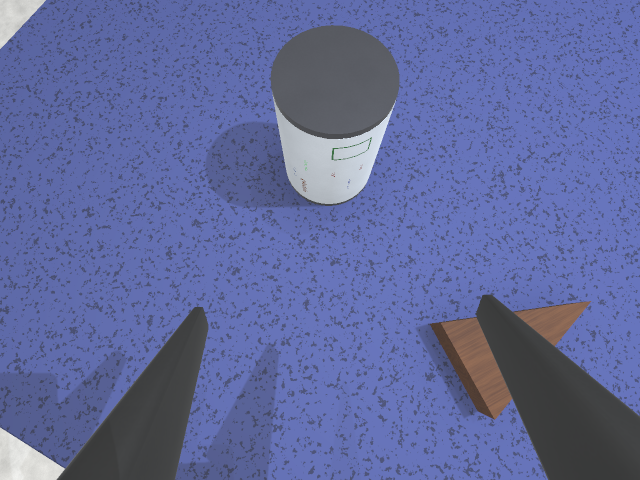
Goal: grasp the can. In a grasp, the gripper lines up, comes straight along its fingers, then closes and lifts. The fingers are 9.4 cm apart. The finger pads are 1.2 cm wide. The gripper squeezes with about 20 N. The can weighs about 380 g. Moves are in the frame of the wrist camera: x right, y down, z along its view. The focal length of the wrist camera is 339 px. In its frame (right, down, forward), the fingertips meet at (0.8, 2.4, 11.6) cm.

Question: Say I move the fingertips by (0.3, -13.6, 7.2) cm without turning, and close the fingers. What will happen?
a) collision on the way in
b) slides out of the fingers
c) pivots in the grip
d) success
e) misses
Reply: e

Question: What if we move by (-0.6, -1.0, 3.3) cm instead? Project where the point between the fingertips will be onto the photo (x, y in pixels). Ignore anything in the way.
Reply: (324, 272)

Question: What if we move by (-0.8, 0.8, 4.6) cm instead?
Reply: (320, 307)
